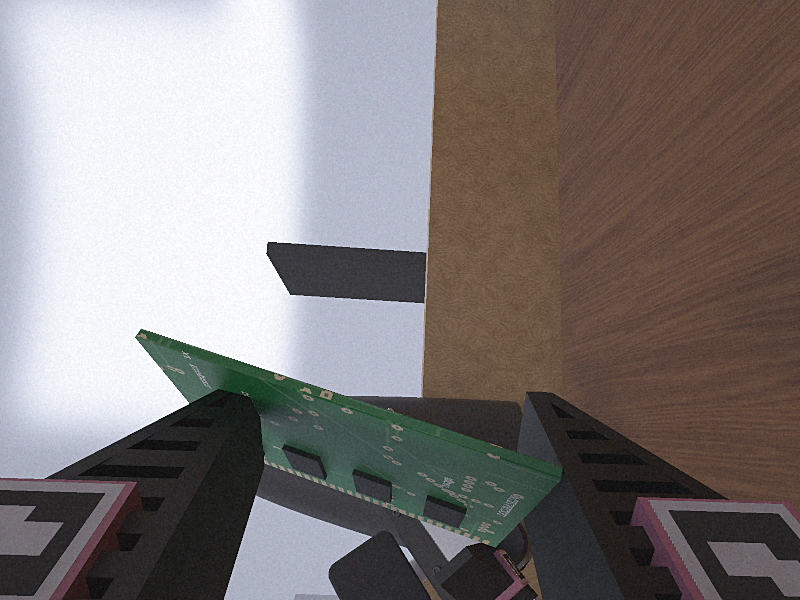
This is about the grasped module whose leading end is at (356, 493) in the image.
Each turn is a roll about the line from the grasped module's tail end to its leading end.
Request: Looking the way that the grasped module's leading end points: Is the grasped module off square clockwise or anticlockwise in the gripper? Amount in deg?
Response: 18° clockwise
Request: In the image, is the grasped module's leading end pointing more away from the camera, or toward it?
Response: Away
